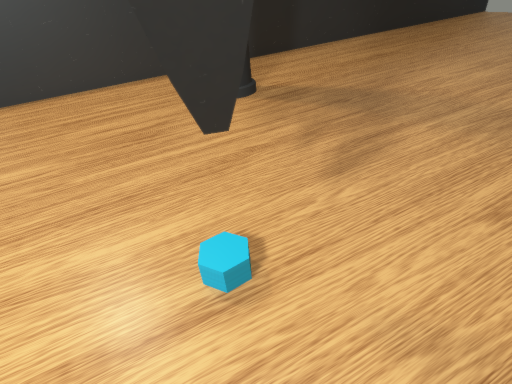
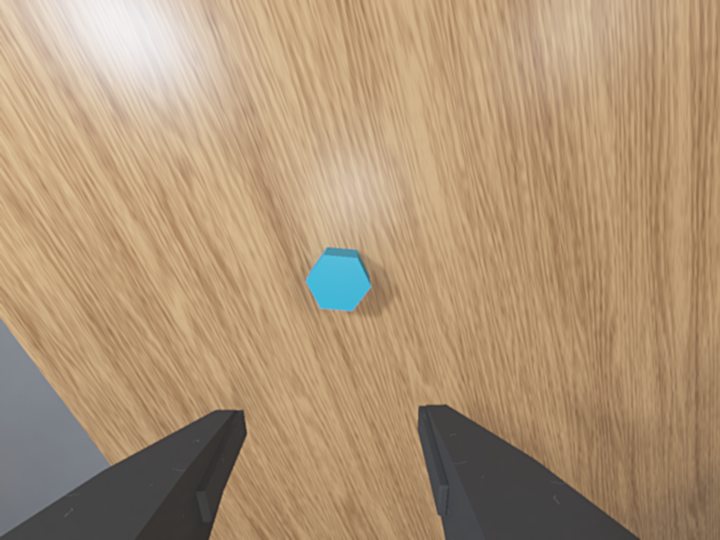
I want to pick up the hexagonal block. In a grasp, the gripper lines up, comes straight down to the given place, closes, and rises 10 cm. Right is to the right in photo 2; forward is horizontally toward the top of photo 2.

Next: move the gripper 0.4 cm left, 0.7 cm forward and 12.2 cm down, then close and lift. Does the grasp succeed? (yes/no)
yes

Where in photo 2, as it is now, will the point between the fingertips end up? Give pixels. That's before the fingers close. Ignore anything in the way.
(339, 277)

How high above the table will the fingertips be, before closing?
0.5 cm

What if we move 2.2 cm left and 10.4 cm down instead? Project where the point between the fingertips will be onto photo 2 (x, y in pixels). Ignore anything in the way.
(310, 297)

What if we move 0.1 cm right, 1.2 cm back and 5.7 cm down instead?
(342, 354)
